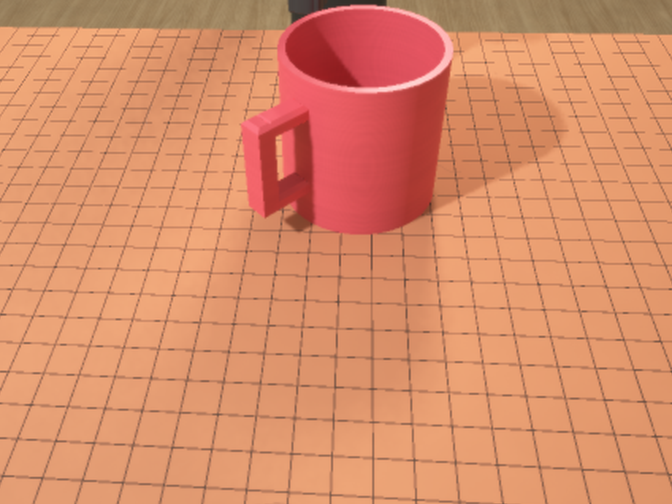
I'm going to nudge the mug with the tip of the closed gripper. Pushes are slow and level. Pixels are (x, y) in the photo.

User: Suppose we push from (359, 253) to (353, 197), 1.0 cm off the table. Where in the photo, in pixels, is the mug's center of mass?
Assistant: (351, 135)

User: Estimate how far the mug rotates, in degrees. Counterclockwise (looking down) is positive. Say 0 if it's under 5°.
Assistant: 0
